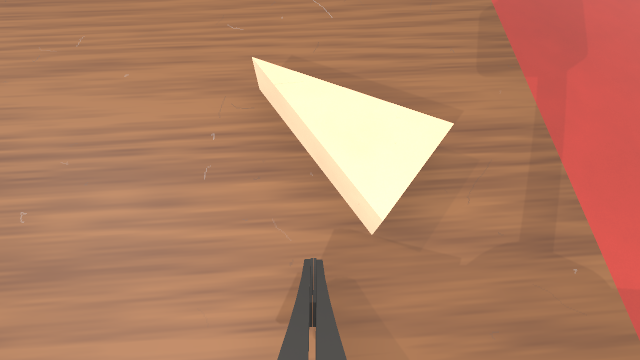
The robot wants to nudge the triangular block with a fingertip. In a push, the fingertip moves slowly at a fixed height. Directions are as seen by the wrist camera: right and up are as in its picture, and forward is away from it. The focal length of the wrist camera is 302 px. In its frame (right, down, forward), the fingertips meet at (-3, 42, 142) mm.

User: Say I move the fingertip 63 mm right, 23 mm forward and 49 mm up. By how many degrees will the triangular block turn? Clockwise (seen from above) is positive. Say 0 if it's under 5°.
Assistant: -44

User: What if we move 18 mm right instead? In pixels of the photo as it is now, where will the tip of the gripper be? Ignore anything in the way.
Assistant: (352, 270)

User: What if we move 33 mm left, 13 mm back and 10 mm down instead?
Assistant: (235, 301)

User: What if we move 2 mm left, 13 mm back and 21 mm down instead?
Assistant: (307, 329)

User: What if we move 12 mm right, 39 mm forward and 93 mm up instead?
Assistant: (334, 96)

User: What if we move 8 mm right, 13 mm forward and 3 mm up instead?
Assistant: (330, 256)
